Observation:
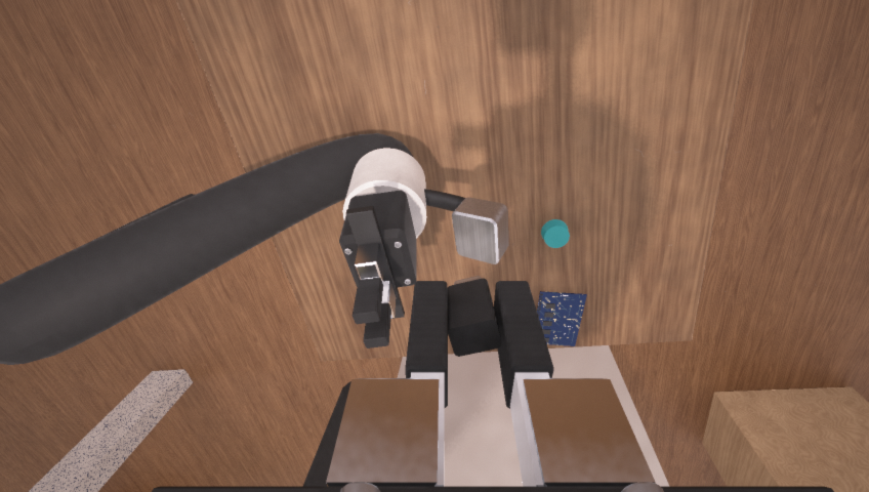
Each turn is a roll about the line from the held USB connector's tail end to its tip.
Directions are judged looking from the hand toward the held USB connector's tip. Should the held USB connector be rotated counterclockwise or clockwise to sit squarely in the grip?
Clockwise

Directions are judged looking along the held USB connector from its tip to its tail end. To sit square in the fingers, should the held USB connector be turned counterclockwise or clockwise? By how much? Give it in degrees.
14.6° counterclockwise
